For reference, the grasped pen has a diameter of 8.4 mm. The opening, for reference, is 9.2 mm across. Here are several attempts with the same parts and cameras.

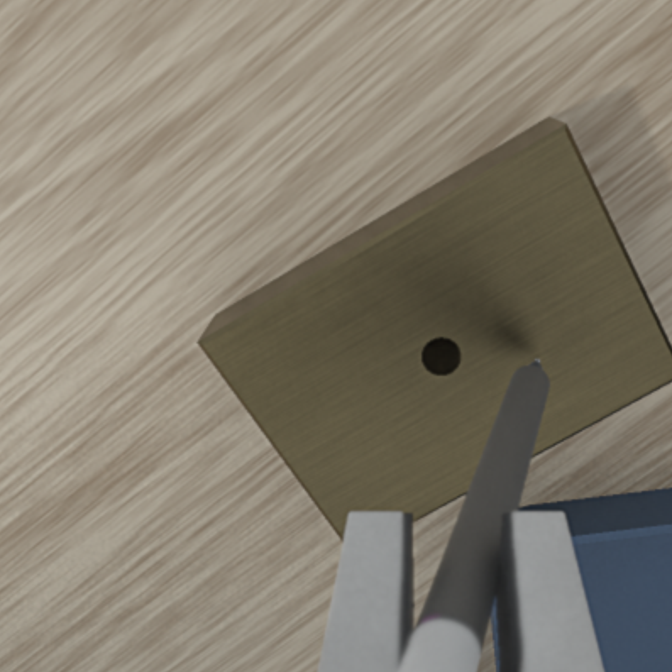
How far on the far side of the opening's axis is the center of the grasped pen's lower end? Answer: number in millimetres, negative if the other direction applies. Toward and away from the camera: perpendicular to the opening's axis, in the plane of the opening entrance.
7.1

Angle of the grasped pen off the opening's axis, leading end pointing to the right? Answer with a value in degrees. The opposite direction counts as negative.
13.1

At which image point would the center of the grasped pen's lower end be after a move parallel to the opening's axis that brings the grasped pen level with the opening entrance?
[536, 357]

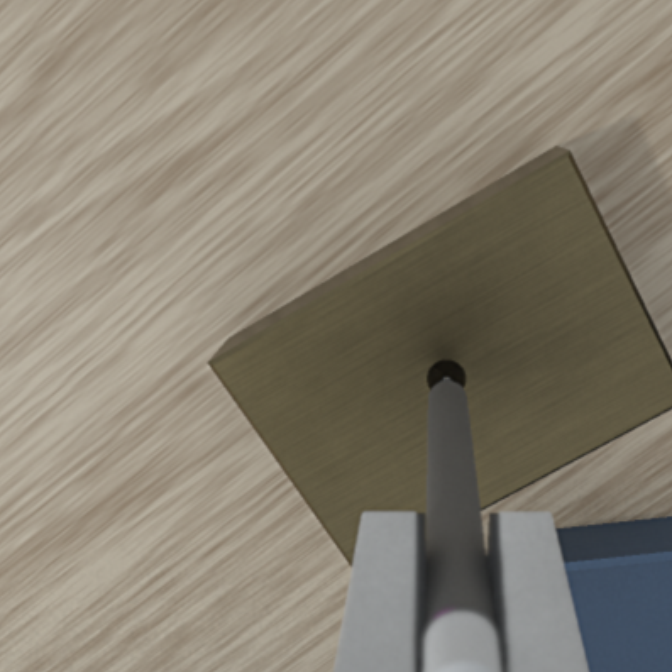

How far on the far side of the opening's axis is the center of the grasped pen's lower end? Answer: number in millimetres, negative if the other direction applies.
0.0

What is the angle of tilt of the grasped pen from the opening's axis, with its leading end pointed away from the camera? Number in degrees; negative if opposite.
0.0

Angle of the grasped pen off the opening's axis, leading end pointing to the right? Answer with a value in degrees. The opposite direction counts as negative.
0.0

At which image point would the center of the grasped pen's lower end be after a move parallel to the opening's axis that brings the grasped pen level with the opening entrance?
[446, 378]

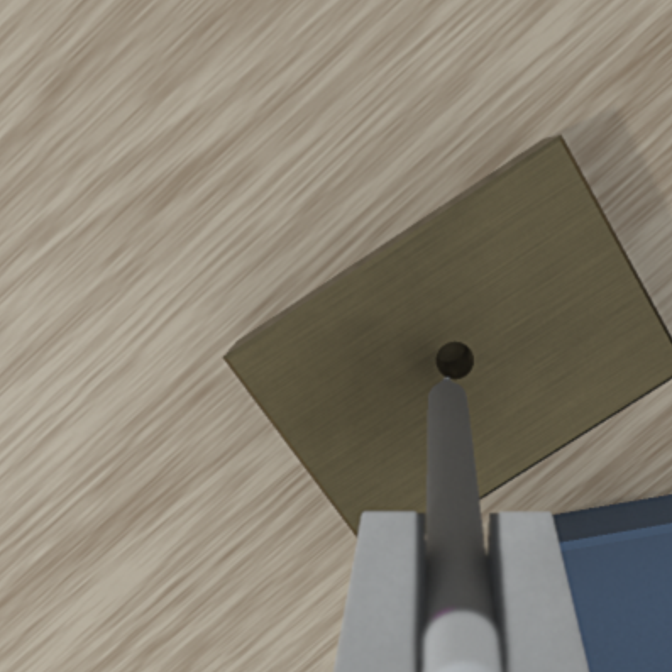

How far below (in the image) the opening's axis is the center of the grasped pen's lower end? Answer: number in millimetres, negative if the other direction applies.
2.6

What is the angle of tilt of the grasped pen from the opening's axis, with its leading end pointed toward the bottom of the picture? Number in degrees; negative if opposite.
-4.0

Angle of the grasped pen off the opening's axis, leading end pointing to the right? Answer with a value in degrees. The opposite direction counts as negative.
3.1

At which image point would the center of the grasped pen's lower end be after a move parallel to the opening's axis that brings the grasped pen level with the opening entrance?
[444, 371]

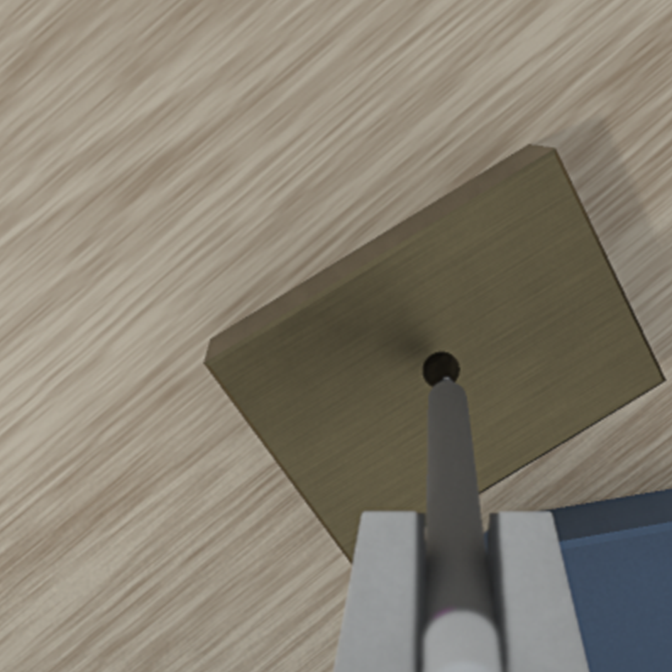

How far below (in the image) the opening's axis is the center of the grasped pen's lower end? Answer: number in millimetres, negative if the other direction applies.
0.0

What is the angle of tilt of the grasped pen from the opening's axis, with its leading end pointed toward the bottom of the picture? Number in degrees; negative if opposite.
0.0

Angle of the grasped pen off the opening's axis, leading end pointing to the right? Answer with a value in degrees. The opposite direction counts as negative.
8.6

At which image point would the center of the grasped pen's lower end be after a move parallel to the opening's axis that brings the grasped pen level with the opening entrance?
[441, 370]

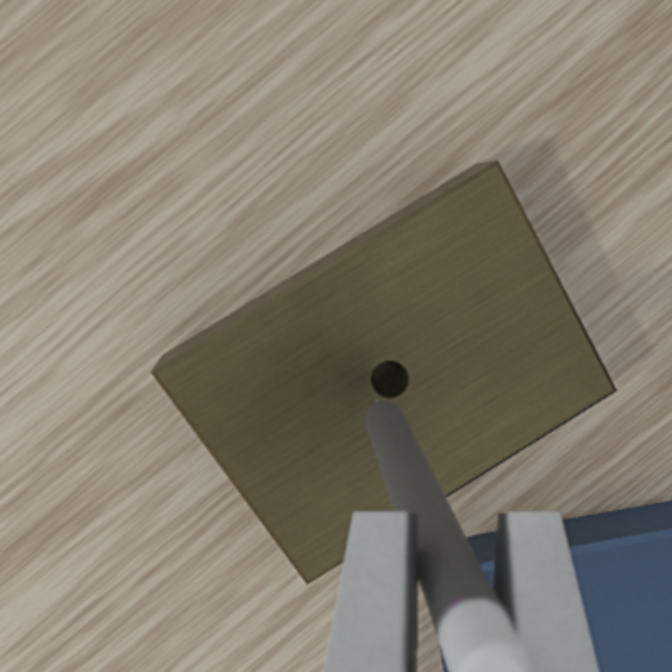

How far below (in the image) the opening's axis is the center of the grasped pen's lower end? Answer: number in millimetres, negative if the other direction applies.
3.4

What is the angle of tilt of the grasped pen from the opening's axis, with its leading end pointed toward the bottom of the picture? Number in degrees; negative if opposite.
-1.9

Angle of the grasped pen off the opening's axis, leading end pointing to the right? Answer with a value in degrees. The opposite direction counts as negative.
0.4

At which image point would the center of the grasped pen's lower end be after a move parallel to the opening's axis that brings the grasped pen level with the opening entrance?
[373, 394]

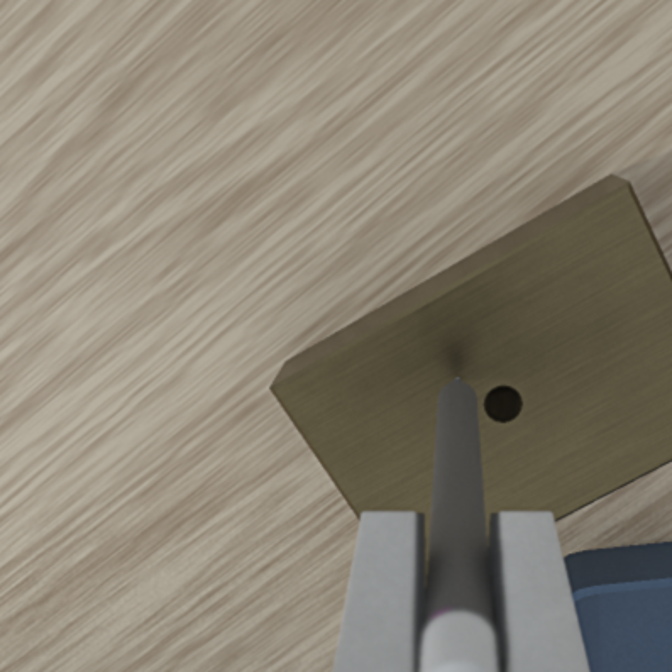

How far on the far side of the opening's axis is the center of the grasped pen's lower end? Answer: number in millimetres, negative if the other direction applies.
-7.4

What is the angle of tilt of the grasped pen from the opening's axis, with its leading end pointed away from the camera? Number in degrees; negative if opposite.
0.1

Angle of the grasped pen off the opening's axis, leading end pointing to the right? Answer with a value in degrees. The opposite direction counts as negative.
0.7

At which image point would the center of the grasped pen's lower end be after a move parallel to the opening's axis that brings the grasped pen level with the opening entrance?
[457, 378]

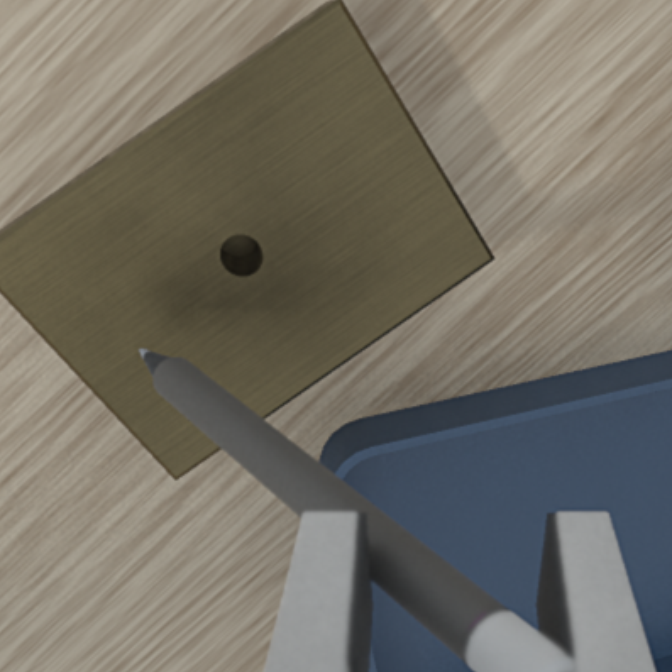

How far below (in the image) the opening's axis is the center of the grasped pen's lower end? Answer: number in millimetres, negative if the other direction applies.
14.4

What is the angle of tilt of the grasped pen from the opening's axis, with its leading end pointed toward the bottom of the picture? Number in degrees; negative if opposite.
-5.1

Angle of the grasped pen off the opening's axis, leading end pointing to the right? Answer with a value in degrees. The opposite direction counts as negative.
-22.8

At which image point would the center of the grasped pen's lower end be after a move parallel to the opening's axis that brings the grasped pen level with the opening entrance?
[145, 328]

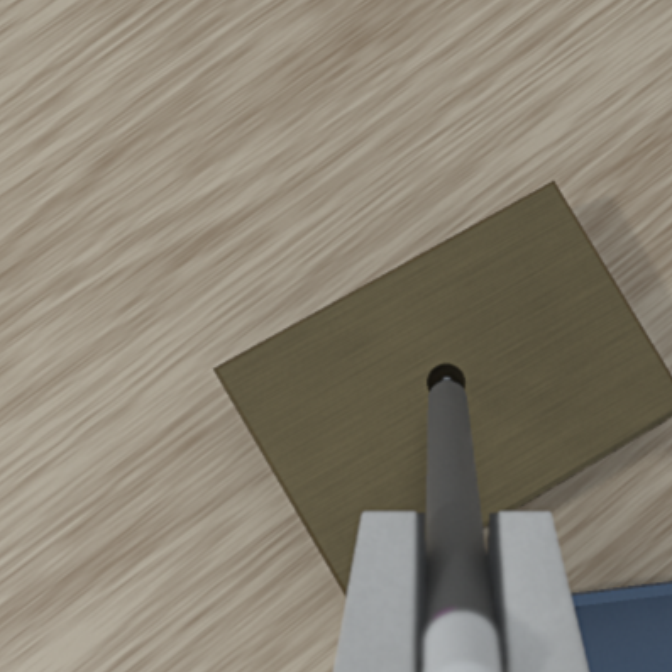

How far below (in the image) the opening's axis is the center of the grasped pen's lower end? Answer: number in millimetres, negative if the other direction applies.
-0.1

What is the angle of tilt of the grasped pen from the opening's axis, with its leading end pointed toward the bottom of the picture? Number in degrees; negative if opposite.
-27.7

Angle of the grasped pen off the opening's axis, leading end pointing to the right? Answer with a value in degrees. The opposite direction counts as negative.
-0.5

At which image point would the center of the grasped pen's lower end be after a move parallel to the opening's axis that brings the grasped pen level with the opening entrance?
[446, 382]
